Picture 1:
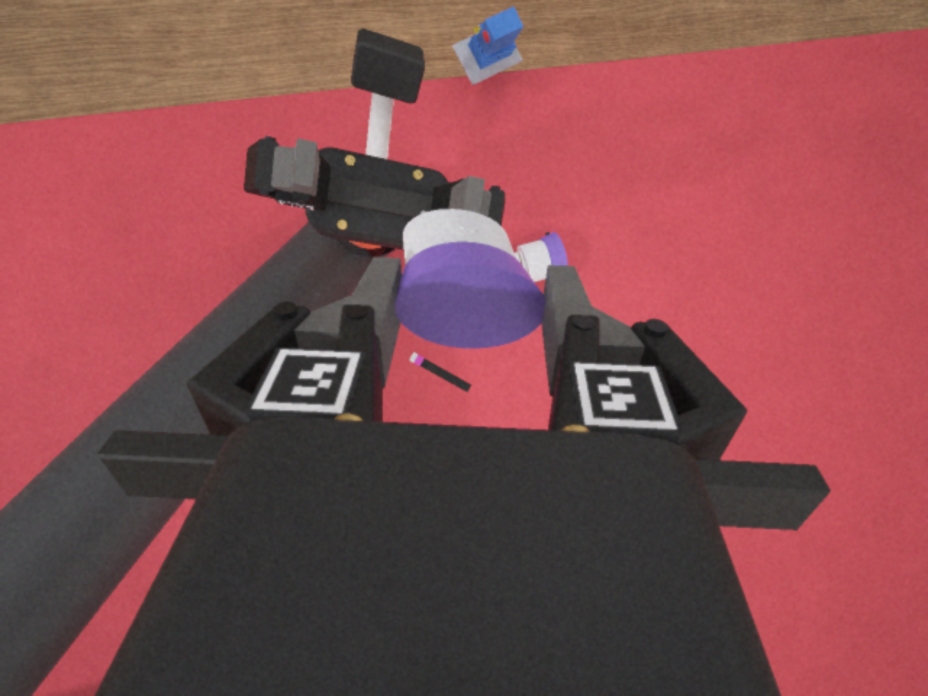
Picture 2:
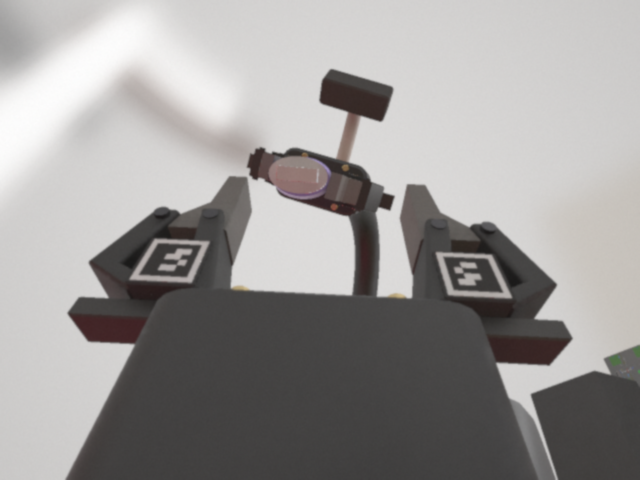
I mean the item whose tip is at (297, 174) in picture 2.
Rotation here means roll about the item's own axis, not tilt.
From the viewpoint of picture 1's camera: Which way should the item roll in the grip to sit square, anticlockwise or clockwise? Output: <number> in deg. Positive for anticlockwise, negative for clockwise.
12
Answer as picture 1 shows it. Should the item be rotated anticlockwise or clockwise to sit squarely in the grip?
Anticlockwise
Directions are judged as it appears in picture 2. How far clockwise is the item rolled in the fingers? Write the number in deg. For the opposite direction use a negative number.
-12
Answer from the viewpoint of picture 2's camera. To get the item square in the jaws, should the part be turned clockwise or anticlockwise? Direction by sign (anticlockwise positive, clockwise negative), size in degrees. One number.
-12
